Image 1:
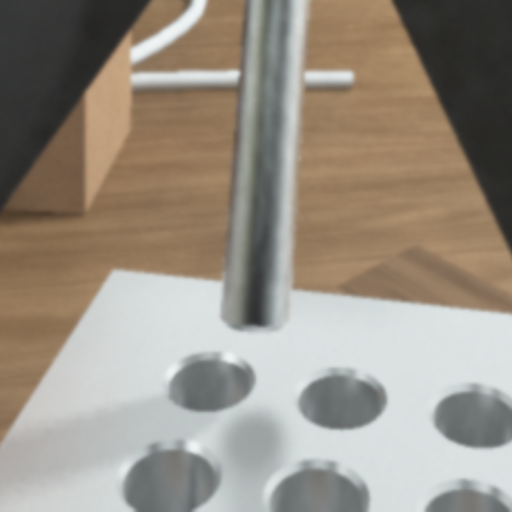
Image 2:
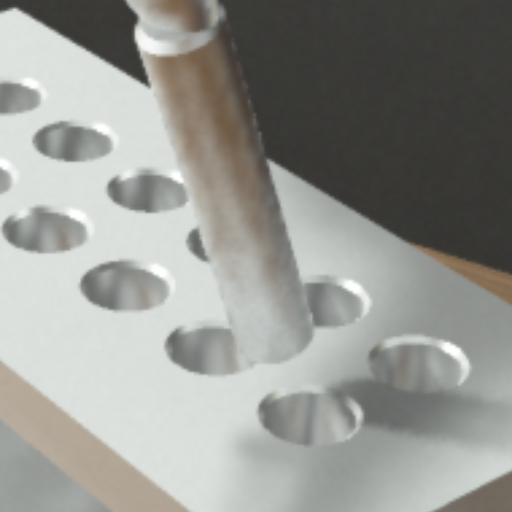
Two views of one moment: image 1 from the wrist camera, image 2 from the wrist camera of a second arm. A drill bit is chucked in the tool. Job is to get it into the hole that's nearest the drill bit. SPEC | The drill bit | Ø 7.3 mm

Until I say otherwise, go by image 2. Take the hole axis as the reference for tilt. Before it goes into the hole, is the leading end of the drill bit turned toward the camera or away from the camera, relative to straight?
away

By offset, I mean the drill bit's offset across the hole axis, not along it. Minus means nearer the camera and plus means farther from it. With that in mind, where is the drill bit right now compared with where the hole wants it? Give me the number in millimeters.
+3 mm

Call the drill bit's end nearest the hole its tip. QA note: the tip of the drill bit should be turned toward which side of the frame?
Left

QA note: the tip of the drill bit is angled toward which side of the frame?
Right
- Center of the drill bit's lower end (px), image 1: (254,325)
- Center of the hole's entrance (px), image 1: (209,380)
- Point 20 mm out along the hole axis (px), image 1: (212,193)
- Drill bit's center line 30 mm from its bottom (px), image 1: (275,24)
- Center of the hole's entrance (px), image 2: (310,414)
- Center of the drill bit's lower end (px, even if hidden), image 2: (276,339)
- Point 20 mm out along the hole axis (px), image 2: (324,225)
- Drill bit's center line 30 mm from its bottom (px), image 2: (201,94)
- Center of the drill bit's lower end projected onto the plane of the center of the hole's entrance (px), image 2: (273,393)
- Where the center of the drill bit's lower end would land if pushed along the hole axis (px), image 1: (253,382)

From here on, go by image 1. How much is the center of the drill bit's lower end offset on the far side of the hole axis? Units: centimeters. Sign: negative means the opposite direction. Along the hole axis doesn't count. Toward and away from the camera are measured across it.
-0.1
